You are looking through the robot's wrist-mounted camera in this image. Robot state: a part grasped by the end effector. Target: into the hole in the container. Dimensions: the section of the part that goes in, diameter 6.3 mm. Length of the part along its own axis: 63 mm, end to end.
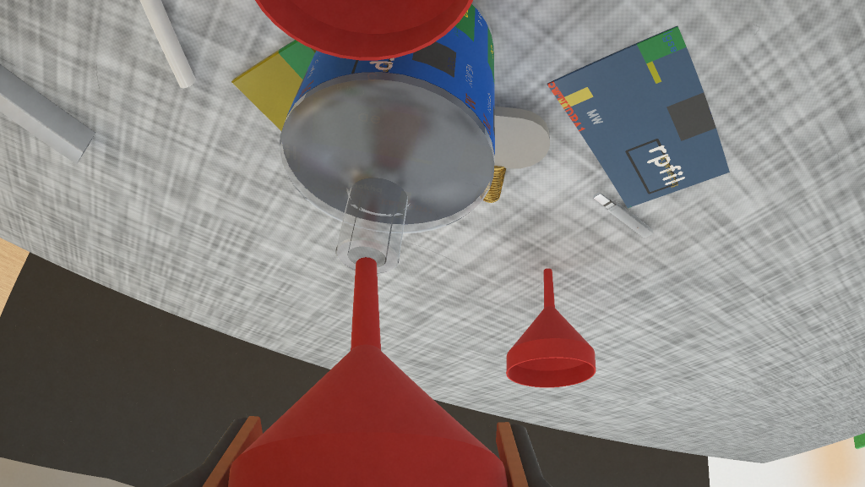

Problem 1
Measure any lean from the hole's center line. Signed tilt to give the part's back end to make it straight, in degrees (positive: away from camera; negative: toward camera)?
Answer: +14°
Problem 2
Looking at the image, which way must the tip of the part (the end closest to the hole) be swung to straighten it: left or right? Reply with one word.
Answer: right
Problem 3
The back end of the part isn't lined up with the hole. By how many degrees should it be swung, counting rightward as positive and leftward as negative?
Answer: -7°
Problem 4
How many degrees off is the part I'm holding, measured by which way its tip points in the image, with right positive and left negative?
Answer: -7°
